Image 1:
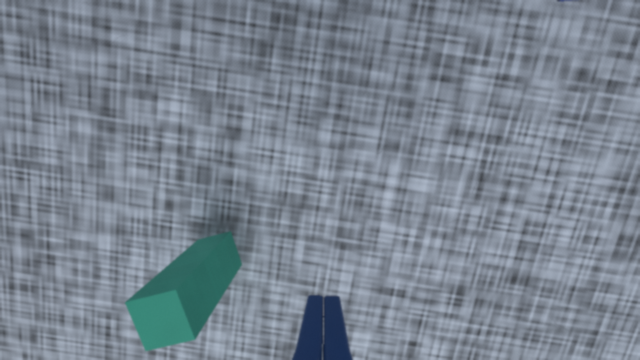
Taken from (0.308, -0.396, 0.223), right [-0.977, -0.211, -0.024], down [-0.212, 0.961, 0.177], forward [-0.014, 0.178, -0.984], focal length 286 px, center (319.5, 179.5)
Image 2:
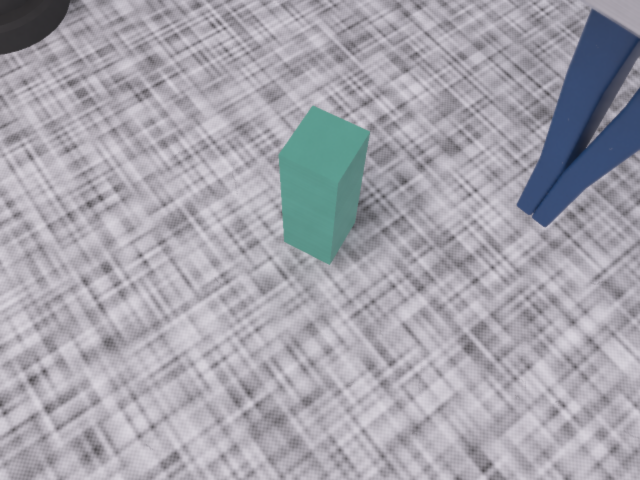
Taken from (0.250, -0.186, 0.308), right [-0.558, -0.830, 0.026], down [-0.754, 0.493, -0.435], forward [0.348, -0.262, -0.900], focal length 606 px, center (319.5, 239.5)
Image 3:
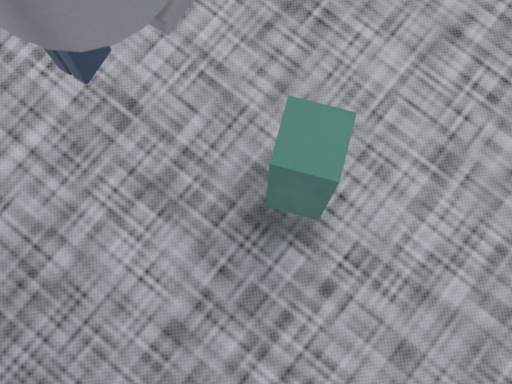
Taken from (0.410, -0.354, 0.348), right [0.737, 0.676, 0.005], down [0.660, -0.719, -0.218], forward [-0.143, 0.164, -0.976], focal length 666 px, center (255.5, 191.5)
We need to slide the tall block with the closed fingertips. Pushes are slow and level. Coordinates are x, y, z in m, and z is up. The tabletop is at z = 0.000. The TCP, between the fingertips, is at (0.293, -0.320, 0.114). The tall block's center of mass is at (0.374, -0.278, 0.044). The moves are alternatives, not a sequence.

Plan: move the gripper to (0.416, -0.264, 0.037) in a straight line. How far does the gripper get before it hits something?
About 0.078 m

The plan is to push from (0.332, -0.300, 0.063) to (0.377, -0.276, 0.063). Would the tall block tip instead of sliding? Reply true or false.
true
